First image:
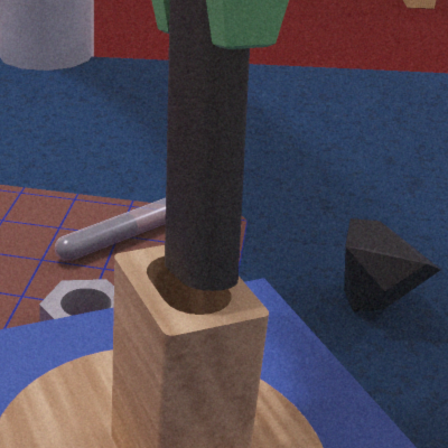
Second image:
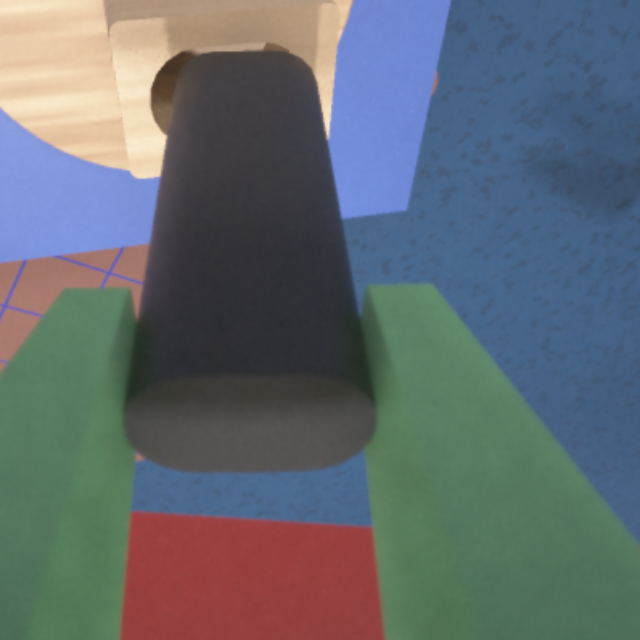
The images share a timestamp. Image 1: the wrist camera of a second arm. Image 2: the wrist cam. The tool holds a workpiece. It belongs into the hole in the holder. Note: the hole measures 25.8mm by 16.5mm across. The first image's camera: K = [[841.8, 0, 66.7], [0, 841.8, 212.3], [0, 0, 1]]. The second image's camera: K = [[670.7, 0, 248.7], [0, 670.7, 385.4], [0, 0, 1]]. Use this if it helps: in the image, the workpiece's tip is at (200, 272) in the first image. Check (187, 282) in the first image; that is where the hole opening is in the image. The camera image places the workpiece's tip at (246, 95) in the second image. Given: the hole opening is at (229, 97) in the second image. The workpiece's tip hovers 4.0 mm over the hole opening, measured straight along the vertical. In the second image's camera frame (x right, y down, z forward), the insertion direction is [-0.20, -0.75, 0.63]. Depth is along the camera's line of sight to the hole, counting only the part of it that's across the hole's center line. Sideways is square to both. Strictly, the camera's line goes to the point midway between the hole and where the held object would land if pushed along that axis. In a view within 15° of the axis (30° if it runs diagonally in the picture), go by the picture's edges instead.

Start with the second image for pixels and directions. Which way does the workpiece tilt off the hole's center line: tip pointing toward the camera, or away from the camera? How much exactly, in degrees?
7 degrees away

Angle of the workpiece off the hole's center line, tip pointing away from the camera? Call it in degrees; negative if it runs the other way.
+7

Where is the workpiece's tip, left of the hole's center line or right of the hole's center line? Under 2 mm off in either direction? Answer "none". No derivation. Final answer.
right

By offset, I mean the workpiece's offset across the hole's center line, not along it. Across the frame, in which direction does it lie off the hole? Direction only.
right

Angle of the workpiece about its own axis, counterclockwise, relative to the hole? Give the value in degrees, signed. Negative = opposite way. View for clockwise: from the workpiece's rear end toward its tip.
0

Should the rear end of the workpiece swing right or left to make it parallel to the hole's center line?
right

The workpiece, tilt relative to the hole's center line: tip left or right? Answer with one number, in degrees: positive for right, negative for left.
+9

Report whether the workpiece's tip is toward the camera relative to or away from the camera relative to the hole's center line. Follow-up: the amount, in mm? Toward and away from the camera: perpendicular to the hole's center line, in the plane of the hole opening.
1.3 mm toward

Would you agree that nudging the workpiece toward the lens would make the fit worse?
Yes
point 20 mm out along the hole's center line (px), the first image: (192, 211)
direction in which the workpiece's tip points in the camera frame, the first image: [0.02, 0.95, 0.32]
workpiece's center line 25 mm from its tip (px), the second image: (247, 178)
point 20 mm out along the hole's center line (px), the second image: (254, 163)
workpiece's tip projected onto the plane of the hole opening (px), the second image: (241, 83)
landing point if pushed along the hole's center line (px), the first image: (199, 286)

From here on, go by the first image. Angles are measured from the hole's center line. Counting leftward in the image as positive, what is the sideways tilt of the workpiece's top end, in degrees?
2°

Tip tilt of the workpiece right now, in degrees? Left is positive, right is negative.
-2°
